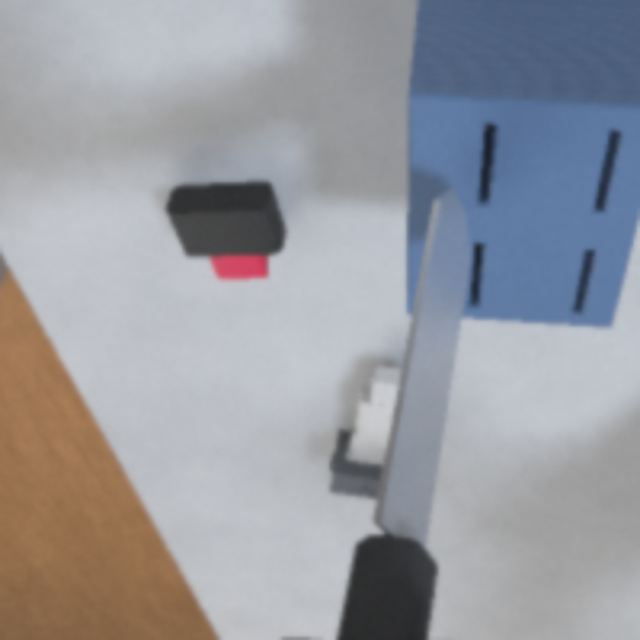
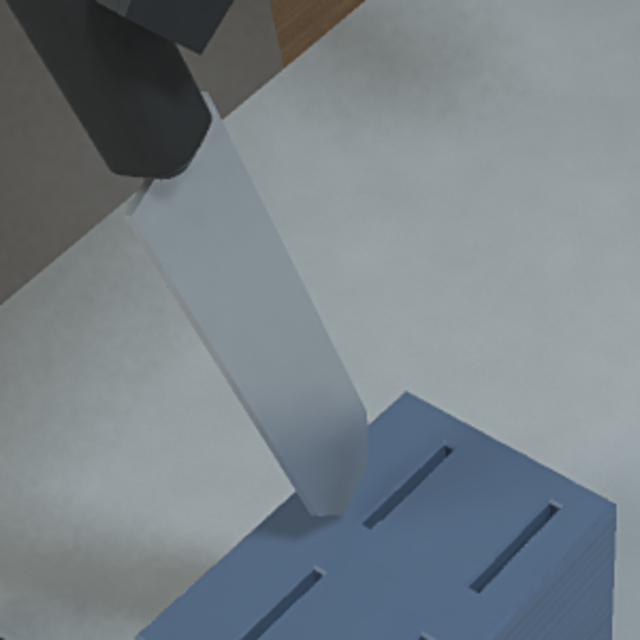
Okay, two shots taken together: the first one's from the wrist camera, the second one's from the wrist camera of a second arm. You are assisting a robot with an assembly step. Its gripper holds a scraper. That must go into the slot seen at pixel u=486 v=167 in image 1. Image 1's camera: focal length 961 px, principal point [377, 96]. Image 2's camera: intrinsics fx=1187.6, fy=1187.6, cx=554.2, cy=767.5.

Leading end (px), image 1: [458, 201]
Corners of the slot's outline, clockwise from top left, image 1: [484, 125], [496, 126], [488, 206], [477, 205]
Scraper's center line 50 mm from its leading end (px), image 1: [421, 413]
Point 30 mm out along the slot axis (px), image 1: [485, 275]
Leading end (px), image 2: [354, 489]
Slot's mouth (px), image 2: [408, 484]
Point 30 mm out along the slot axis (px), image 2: [386, 364]
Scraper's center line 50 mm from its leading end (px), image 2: [242, 288]
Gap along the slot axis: 0.0026 m
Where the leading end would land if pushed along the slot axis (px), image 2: [356, 498]
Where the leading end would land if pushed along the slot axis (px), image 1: [458, 192]

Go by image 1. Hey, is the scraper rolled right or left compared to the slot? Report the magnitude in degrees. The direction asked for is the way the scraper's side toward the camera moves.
Left, 17°

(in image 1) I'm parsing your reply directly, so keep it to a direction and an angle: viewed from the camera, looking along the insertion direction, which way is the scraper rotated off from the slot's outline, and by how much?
counterclockwise 17°

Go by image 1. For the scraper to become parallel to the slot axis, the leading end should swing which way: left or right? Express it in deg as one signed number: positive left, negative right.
7

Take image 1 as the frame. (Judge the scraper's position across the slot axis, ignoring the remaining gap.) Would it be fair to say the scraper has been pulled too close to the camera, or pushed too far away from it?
pushed

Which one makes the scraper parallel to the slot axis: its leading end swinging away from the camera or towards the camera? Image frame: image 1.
Away

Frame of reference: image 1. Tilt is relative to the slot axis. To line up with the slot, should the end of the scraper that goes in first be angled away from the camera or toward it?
away
